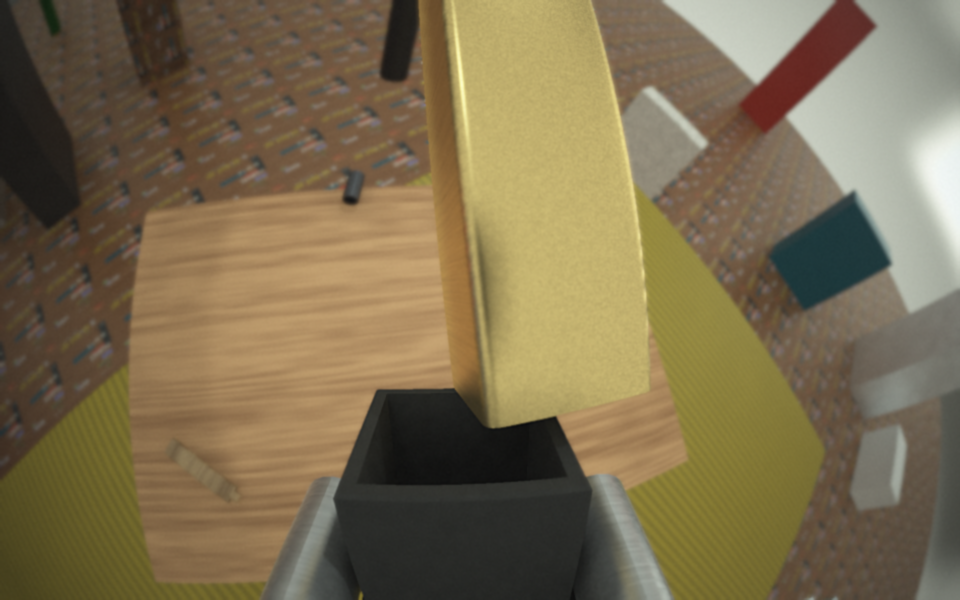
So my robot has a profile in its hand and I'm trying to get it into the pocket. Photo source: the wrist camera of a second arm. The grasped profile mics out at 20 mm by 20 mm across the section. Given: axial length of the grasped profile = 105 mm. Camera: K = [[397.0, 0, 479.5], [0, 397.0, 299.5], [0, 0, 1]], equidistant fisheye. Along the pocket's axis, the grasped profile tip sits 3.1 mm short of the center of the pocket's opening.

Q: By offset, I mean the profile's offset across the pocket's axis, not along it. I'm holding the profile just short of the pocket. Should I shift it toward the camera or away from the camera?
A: I should shift it toward the camera.
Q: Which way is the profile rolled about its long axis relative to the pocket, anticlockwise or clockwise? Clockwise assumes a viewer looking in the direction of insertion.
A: Anticlockwise
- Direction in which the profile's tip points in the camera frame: [0.10, 0.99, 0.04]
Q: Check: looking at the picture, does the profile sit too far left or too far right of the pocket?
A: Too far right
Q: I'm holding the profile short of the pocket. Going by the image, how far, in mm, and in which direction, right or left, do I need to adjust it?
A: 10.0 mm, left
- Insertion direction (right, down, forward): [0.01, 0.98, 0.22]
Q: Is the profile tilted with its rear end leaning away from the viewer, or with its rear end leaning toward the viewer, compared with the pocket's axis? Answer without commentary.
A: Away
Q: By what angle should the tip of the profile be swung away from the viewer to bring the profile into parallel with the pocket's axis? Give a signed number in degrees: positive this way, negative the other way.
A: 10
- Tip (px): (543, 388)
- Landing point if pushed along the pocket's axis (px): (542, 410)
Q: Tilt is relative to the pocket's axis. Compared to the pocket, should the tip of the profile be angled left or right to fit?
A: Left.
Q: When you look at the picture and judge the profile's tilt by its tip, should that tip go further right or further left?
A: The tip should go further left.
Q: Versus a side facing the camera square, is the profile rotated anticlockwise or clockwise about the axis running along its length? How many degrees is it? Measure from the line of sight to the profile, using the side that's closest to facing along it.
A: Anticlockwise, 22°
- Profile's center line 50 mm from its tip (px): (499, 25)
